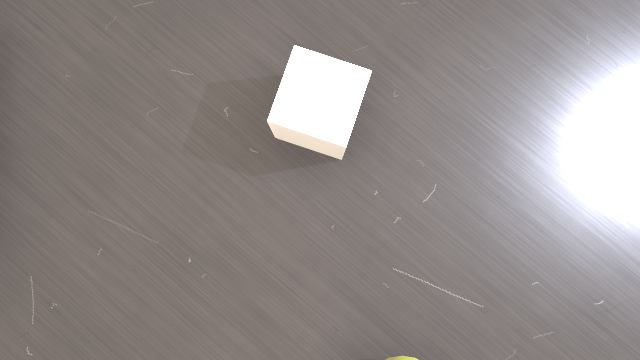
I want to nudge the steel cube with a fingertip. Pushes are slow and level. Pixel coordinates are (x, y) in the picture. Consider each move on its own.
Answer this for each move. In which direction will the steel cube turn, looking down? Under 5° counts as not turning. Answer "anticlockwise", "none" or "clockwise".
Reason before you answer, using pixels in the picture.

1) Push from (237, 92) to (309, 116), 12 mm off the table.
Center of mass: (319, 106)
Looking along the push, its line passes 5 mm right of the center of mass.
Pushing on the right turns it counterclockwise.
Answer: anticlockwise

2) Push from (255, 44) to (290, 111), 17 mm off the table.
Center of mass: (319, 106)
Looking along the push, its line passes 17 mm right of the center of mass.
Pushing on the right turns it counterclockwise.
Answer: anticlockwise

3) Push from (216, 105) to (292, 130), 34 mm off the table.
Center of mass: (319, 106)
Looking along the push, its line passes 21 mm right of the center of mass.
Pushing on the right turns it counterclockwise.
Answer: anticlockwise
